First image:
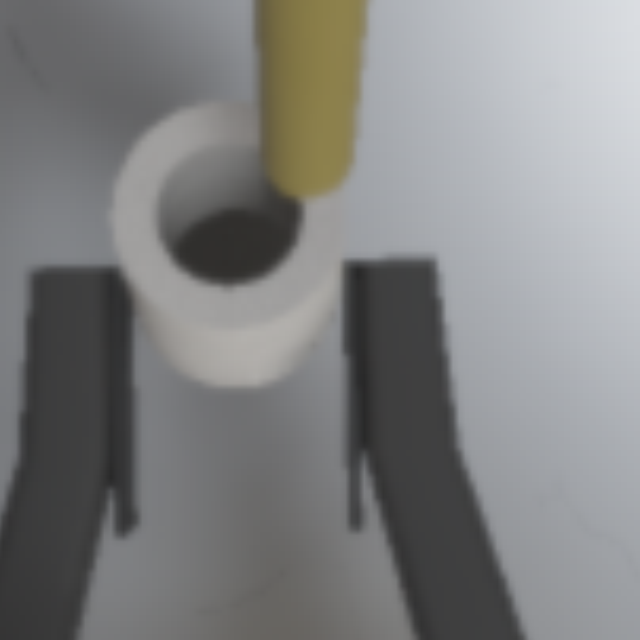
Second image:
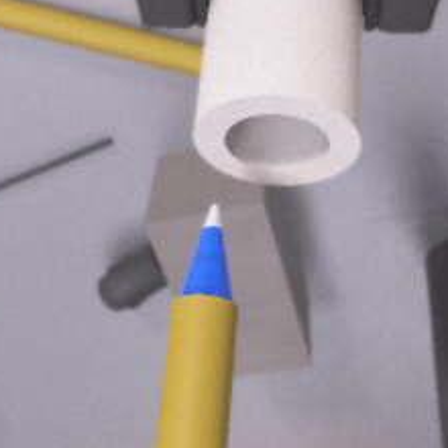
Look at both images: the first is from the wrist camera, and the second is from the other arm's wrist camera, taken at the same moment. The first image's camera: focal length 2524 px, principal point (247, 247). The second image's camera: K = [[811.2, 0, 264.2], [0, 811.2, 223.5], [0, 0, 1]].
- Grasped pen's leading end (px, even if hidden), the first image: (306, 191)
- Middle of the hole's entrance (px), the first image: (229, 214)
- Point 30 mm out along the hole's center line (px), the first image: (222, 142)
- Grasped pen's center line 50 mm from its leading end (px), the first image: (309, 47)
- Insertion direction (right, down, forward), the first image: [0.02, 0.21, 0.98]
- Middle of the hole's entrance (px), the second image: (276, 144)
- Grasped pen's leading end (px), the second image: (215, 205)
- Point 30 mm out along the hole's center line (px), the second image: (263, 335)
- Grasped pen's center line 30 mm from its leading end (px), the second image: (194, 414)
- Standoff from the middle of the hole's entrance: 11.2 mm
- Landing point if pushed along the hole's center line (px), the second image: (222, 139)
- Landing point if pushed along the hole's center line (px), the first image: (306, 216)

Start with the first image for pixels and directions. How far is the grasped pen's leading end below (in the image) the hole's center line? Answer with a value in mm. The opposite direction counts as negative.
0.2

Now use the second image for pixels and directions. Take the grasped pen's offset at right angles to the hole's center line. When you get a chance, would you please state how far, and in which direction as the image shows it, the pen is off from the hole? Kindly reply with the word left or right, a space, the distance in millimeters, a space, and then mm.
left 8.2 mm
